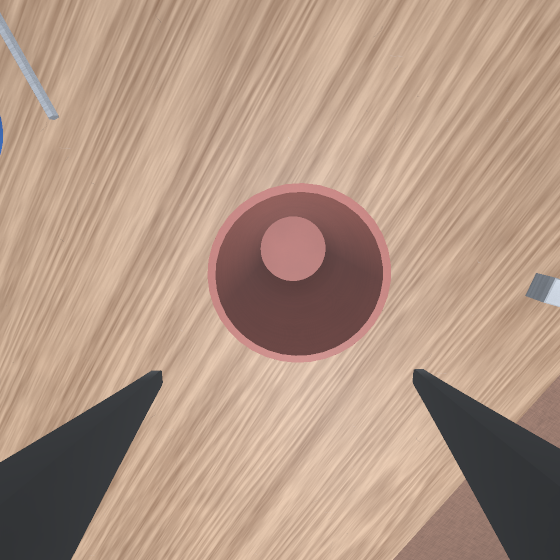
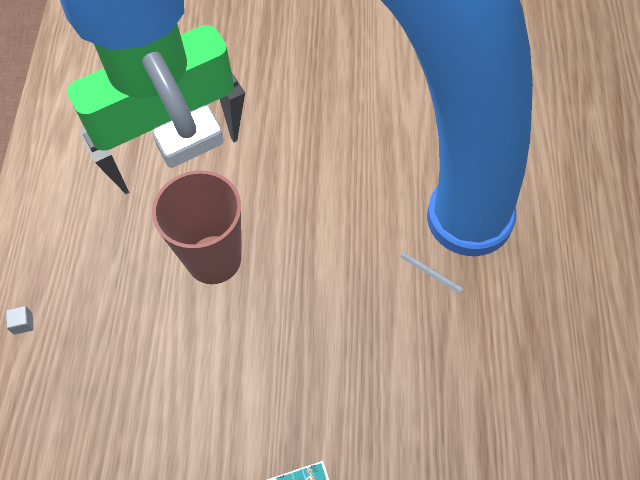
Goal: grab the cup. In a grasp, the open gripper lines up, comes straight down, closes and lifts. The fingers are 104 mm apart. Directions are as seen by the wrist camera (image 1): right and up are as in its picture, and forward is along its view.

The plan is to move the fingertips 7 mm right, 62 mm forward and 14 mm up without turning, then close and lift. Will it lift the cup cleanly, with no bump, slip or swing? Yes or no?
No

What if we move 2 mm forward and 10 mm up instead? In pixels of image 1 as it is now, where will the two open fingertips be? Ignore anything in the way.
(163, 351) and (411, 349)

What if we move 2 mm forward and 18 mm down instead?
(163, 418) and (411, 418)

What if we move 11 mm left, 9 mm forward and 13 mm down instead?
(146, 398) and (380, 398)

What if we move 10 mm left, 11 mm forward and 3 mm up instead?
(150, 362) and (381, 361)

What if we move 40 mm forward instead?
(190, 353) and (381, 352)

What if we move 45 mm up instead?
(162, 268) and (412, 265)

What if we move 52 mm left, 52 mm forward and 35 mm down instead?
(107, 409) and (284, 409)
